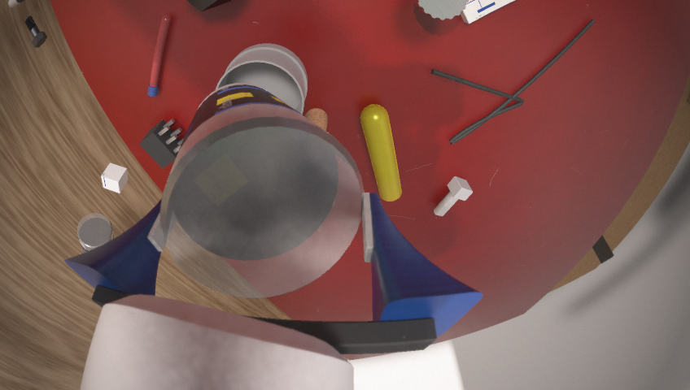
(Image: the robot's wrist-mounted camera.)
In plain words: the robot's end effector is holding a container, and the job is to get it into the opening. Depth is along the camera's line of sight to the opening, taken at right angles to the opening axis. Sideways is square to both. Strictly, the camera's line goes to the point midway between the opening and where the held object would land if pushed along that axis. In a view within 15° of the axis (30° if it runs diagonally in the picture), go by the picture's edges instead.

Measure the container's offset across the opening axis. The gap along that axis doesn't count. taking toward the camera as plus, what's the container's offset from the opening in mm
-6.5 mm
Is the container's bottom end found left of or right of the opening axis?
Left
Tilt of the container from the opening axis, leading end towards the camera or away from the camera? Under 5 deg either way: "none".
Away
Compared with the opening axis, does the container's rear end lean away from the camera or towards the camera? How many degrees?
Towards, 22 deg
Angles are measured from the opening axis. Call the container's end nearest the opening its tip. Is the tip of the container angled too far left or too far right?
Too far left
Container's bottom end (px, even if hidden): [238, 130]
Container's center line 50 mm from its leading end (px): [245, 155]
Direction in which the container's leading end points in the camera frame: [-0.42, -0.46, 0.78]
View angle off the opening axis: 28 deg
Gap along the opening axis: 30.9 mm
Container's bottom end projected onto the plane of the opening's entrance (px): [247, 108]
